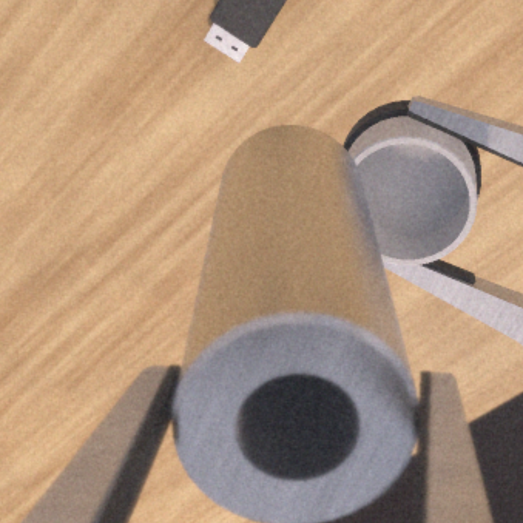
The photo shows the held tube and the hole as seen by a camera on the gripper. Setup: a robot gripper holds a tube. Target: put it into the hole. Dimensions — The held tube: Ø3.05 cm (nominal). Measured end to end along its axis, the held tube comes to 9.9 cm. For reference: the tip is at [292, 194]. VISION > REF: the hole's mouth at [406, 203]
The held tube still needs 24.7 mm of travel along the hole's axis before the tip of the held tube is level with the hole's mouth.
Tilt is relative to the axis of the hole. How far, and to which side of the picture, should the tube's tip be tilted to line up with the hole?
7.2° to the right
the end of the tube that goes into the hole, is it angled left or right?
left
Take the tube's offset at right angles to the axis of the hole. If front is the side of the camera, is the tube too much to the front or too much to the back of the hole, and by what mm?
Too much to the front, 7 mm.
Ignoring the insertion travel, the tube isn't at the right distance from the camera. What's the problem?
It's too close to the camera.
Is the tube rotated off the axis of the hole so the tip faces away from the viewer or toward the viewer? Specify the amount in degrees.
8.0° away
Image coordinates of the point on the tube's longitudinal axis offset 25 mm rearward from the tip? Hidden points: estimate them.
[293, 232]
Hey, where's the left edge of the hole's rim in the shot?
[345, 189]
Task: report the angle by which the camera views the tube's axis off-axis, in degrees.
16.9
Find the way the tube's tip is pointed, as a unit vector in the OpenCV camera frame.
[-0.14, -0.39, 0.91]
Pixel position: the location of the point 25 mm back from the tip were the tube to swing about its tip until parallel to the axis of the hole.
[274, 245]
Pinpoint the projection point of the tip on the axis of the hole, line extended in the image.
[402, 248]
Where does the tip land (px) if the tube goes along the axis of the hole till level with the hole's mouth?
[307, 153]
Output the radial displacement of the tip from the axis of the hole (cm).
2.7
